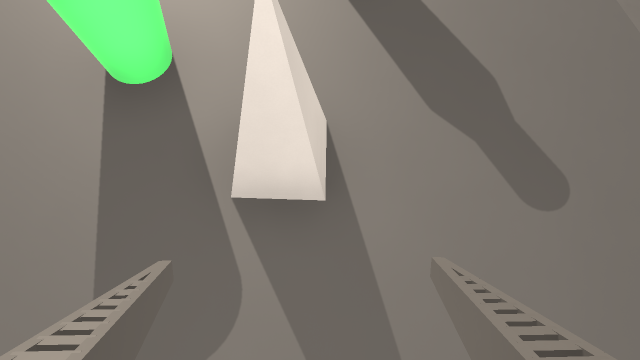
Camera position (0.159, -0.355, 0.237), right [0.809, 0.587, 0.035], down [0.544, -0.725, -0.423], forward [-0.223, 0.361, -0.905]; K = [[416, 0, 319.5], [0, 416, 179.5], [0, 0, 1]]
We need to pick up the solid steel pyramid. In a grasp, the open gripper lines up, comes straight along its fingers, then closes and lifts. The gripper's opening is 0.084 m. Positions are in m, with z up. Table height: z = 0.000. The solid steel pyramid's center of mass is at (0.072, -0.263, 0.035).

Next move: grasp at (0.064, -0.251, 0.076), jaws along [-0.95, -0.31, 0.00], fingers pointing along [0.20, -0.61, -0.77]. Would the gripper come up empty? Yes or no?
Yes
